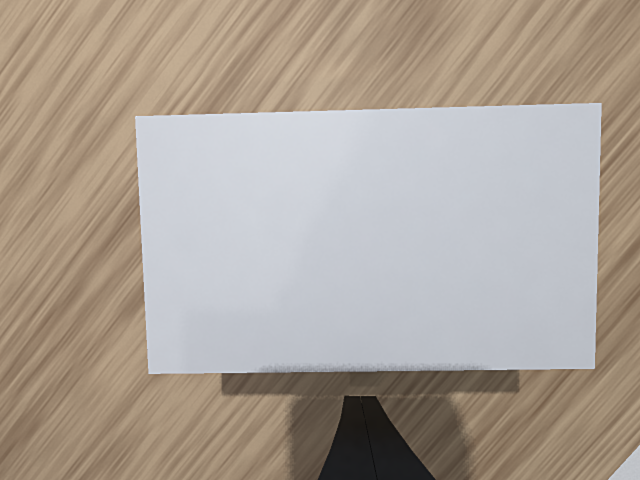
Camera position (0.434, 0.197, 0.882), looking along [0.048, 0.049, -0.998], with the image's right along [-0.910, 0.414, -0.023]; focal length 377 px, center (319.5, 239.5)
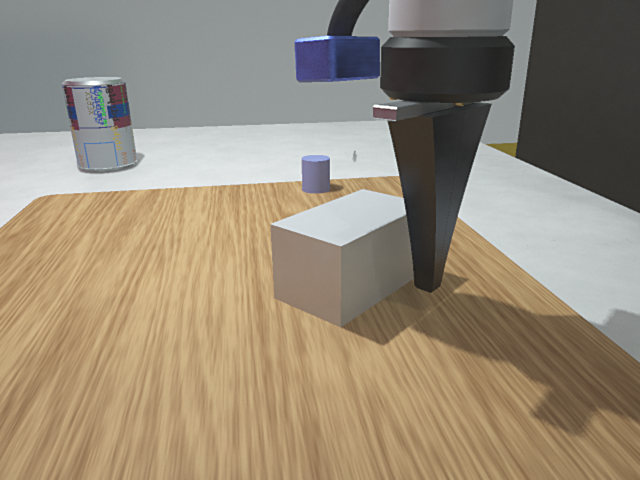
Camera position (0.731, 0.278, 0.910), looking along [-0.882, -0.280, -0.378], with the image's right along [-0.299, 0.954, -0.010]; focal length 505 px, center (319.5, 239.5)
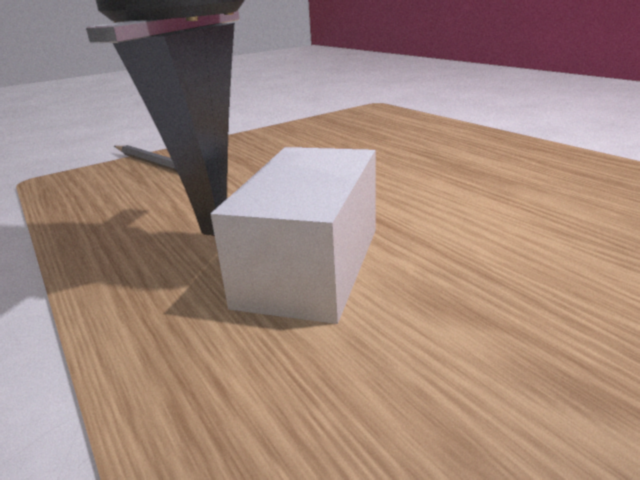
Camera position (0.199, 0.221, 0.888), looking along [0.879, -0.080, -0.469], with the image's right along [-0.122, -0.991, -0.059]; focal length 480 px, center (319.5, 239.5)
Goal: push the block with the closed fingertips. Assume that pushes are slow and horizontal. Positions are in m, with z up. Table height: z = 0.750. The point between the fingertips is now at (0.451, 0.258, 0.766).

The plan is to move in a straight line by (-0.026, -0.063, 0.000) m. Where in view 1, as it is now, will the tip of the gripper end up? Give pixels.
(353, 195)

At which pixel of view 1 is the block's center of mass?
(357, 236)

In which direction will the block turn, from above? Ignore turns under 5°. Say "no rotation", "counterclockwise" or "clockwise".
no rotation
